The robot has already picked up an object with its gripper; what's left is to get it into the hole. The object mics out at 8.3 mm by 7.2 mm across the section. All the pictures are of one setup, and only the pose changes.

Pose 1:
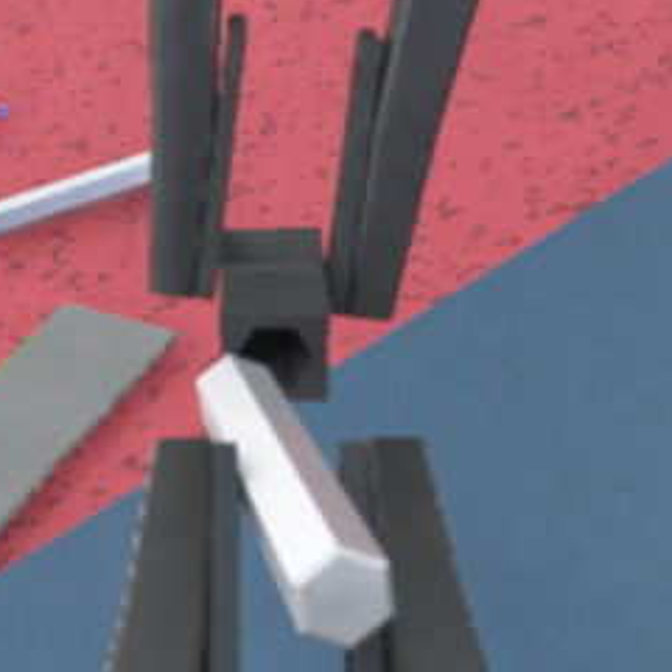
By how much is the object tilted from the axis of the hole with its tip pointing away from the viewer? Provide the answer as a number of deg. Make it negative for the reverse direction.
13
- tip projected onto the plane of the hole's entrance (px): (234, 359)
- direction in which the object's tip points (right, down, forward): [-0.11, -0.22, 0.97]
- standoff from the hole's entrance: 7.2 mm

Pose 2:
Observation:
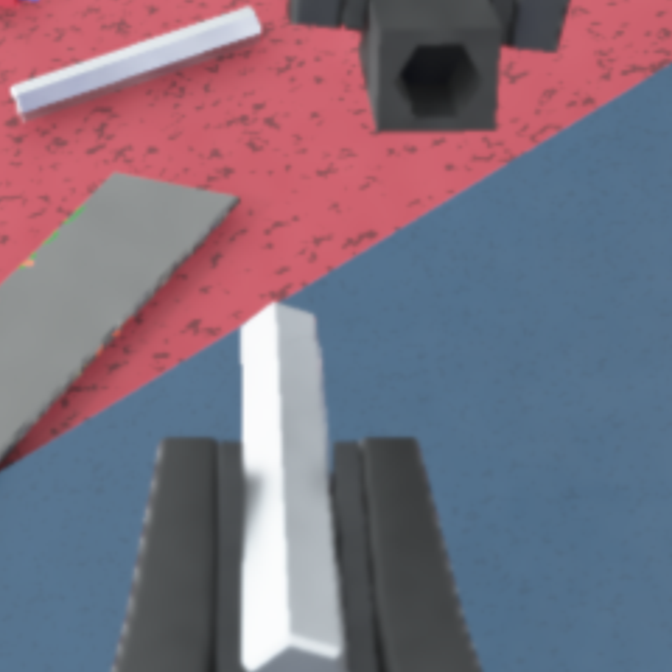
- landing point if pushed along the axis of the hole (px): (281, 329)
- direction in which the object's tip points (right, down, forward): [0.04, -0.43, 0.90]
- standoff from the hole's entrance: 1.6 mm

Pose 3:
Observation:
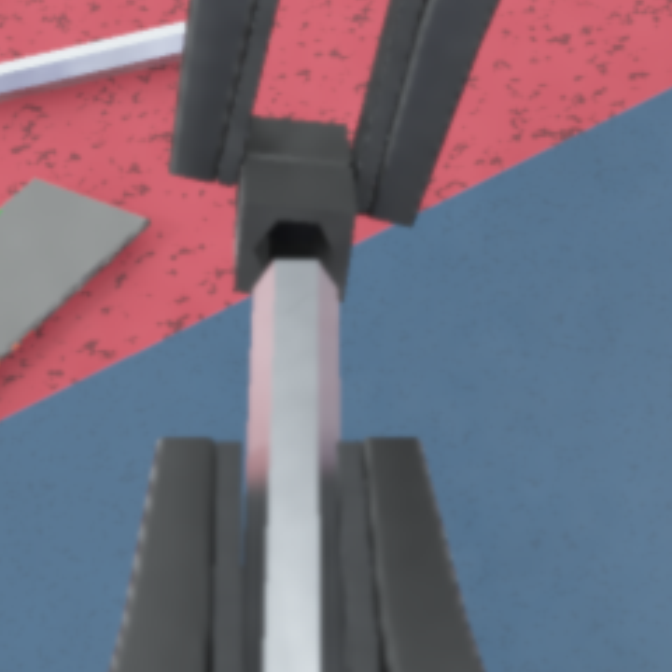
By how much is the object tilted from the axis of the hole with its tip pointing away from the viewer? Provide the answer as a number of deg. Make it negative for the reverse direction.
-10
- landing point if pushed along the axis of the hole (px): (294, 253)
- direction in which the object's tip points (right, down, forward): [0.06, -0.62, 0.78]
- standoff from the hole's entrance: 7.1 mm

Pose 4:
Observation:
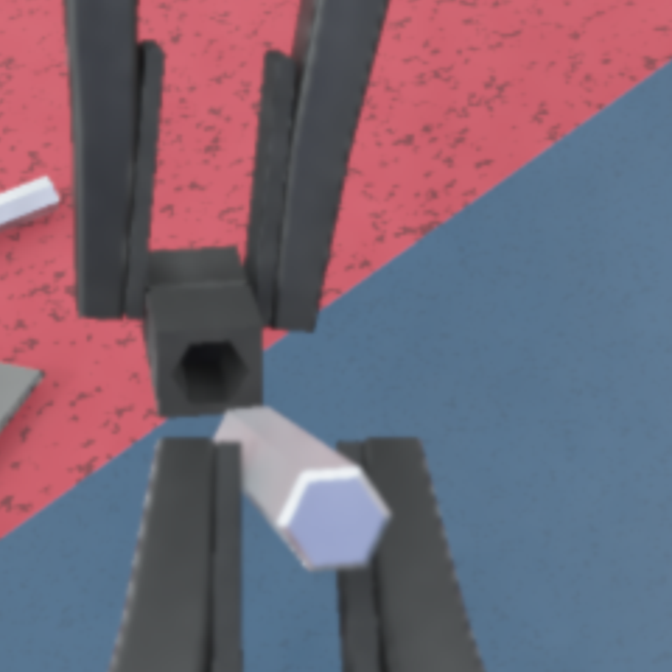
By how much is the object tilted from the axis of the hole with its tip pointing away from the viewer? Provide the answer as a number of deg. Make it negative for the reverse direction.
22
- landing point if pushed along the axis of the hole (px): (235, 389)
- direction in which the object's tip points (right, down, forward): [-0.06, -0.02, 1.00]
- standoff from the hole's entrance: 12.0 mm
